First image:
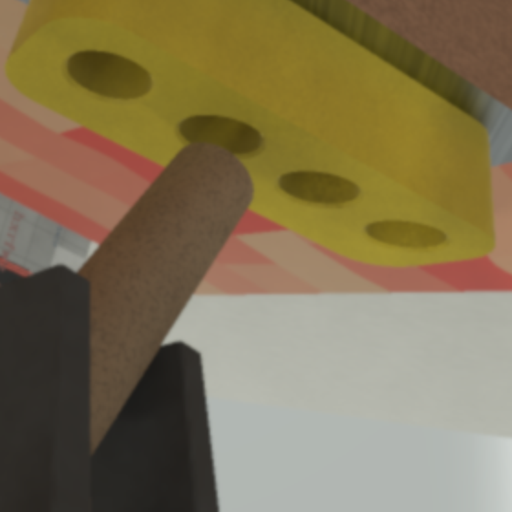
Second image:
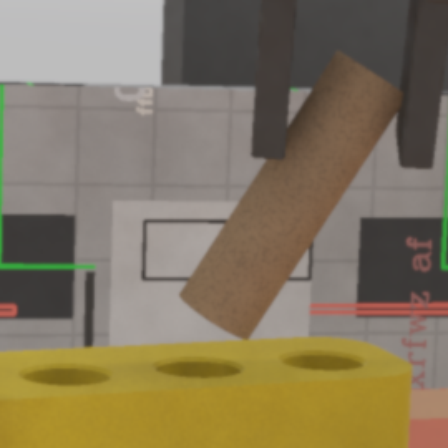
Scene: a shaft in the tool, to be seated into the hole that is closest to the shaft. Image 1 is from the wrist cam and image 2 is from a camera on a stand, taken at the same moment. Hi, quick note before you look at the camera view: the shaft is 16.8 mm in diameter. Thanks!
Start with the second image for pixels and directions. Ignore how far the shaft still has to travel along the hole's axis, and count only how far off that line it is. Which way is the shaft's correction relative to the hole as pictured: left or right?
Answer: Left

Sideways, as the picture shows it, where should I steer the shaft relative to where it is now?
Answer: Further left

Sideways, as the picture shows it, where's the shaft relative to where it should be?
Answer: Too far right

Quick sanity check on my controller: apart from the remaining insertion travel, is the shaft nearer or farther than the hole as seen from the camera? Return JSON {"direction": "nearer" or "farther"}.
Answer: {"direction": "nearer"}

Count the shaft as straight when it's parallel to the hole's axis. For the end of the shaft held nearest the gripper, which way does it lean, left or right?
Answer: right

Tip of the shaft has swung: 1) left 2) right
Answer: 1

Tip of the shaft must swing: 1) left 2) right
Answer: 2
